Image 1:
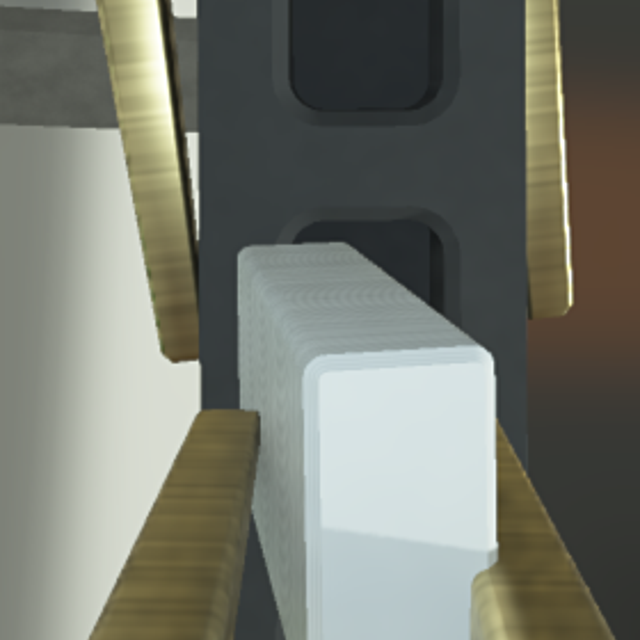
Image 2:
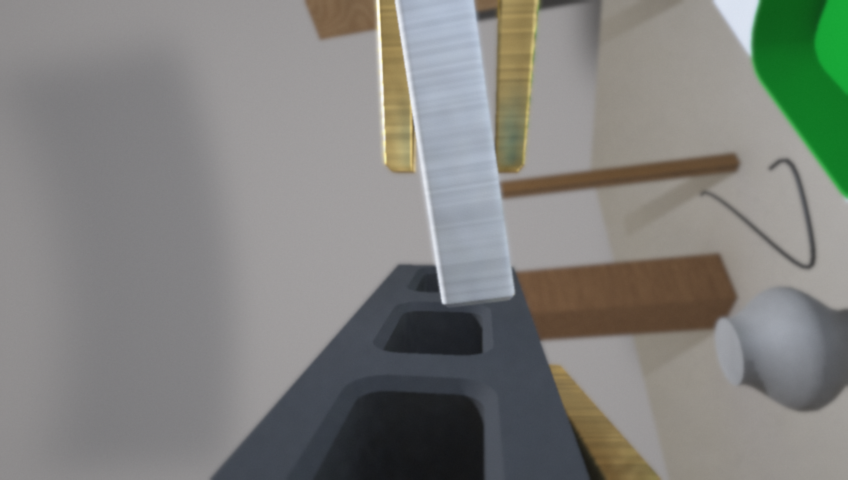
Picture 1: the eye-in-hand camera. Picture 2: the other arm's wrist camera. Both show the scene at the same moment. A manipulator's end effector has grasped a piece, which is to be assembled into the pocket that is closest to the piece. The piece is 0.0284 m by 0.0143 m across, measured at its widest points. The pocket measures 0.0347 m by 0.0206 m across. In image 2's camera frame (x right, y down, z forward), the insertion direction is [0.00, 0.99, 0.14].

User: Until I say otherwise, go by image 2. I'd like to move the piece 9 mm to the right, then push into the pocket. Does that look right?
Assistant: No. That move goes the wrong way. Swing the piece's back end 9.2° to the right, pivoting on its tip. Shift the piece 9 mm to the left. Then slide it straight in.
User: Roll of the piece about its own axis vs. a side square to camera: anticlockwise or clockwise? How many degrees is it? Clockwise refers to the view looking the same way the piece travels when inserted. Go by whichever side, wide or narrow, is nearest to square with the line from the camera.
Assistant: clockwise, 1.3°
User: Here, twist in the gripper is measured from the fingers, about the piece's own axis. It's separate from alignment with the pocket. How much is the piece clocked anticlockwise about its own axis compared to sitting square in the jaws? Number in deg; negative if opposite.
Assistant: 2.4
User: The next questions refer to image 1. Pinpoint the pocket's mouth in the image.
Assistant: (367, 353)
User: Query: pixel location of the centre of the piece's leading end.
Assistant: (296, 358)
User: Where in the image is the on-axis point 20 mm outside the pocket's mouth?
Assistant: (373, 393)
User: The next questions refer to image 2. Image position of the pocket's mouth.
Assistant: (437, 323)
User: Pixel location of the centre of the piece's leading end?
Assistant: (478, 288)
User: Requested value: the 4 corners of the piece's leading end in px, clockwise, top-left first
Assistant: (453, 280), (502, 273), (510, 299), (447, 307)
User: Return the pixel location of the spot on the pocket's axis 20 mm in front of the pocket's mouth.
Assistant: (438, 237)
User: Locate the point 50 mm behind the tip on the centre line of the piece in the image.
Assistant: (444, 58)
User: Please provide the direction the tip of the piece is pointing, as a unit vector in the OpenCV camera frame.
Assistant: [0.15, 0.98, 0.11]
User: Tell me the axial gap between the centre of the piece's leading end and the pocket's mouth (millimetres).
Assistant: 9 mm
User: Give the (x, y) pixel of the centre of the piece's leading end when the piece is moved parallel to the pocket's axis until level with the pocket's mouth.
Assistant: (477, 327)
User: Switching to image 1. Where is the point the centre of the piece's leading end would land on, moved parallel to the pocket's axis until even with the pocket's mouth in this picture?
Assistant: (298, 342)
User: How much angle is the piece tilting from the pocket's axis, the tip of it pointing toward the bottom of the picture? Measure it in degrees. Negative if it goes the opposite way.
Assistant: -0.4
